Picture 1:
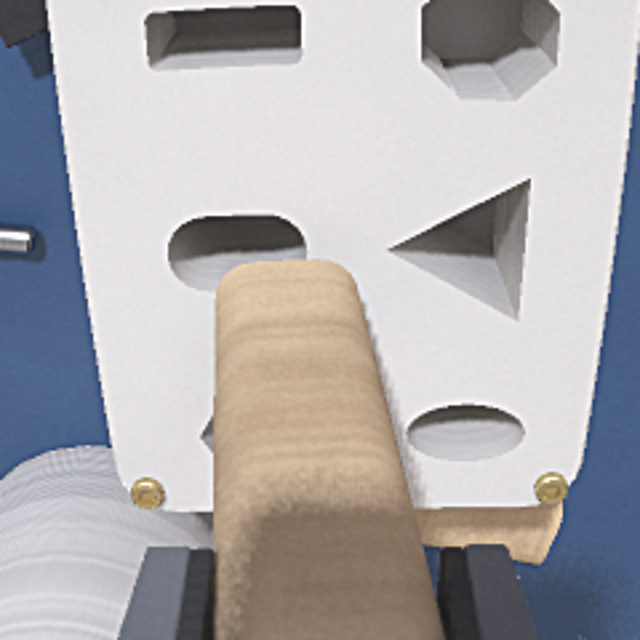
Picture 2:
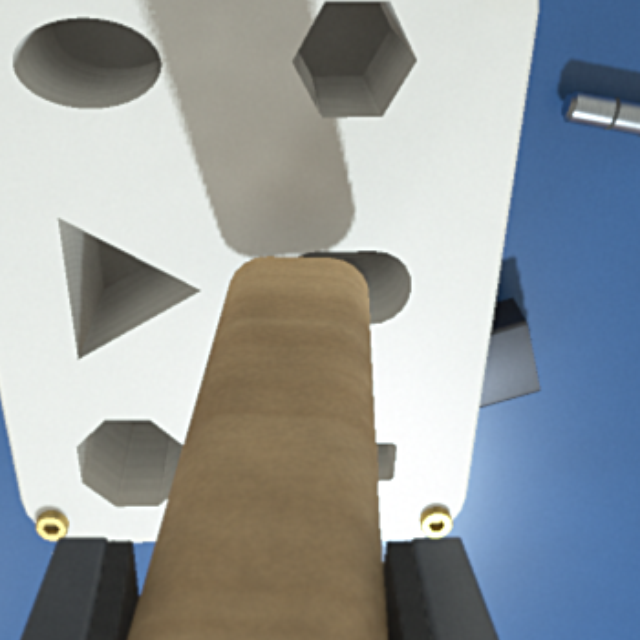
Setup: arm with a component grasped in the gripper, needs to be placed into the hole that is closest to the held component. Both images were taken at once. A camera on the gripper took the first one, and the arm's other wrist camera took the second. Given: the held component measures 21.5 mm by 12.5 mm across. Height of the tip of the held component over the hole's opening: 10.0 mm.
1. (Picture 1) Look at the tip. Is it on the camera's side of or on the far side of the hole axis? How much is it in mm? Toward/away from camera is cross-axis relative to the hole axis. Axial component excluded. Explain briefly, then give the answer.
Picture 1: tip at [286, 297], hole at [236, 253]
Picture 2: tip at [298, 296], hole at [344, 289]
Let g be the gap along the axis, d the offset away from picture 1's camera, and s the offset to the right in picture 1
s ≈ 8.4 mm
In picture 1 it looks 5.3 mm out along the axis: 0.4 g + 0.91 d - 0.06 s = 5.3
In picture 2 it looks -0.4 mm out along the axis: 0.42 g - 0.84 d - 0.34 s = -0.4
Solving: g = 9.9 mm, d = 2.0 mm
Answer: 2.0 mm to the far side
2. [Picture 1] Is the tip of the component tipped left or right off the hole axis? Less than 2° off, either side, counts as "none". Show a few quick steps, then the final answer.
Tip at [286, 297]
50 mm back along its center line: [311, 500]
If it were straight, that would be at [273, 498]
The difference has a component of 38.1 px right
At about 9.14 px/mm, that's 38.1 / 9.14 = 4.2 mm
Its tail end leans asin(4.2 / 50) = 5° that way, so its tip points left
Answer: left
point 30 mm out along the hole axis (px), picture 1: [220, 342]
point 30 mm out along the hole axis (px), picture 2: [362, 380]
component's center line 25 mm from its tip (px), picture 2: [289, 375]
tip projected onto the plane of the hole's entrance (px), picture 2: [295, 270]
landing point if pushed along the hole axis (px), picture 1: [288, 271]
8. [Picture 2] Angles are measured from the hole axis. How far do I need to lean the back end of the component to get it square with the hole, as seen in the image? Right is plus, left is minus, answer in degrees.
5°
